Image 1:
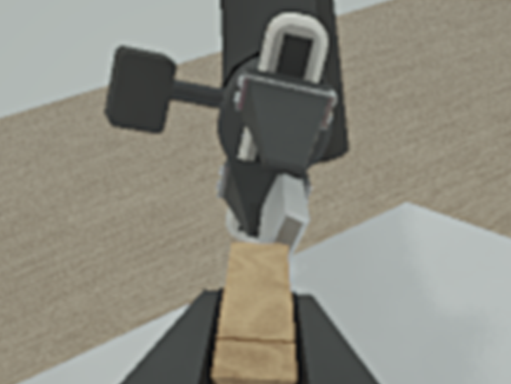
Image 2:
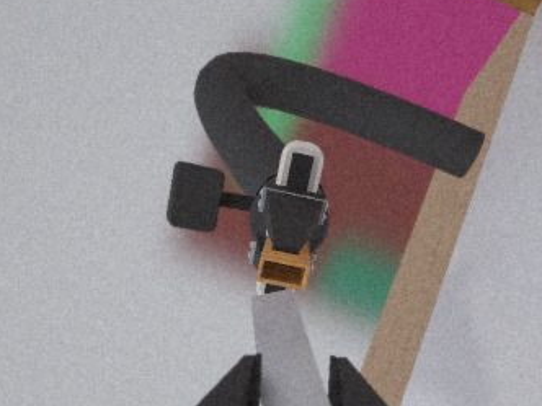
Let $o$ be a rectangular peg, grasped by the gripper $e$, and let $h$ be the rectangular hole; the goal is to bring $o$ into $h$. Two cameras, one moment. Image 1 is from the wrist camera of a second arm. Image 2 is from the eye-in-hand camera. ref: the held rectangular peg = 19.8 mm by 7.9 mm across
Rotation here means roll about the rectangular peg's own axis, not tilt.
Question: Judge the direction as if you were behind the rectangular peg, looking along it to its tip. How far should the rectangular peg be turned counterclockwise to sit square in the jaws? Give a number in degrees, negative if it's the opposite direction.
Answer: -12

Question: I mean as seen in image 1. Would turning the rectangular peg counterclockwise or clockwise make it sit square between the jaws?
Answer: counterclockwise

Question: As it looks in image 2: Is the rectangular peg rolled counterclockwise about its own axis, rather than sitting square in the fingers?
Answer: yes

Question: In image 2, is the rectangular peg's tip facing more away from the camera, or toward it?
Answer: away
